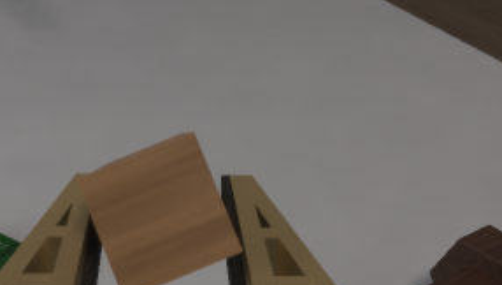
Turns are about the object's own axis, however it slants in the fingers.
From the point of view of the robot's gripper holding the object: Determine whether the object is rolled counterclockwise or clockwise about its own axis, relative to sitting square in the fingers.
Counterclockwise
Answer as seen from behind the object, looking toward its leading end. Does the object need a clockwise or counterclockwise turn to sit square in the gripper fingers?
Clockwise
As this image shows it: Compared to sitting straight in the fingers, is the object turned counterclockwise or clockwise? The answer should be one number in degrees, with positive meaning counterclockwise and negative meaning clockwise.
23
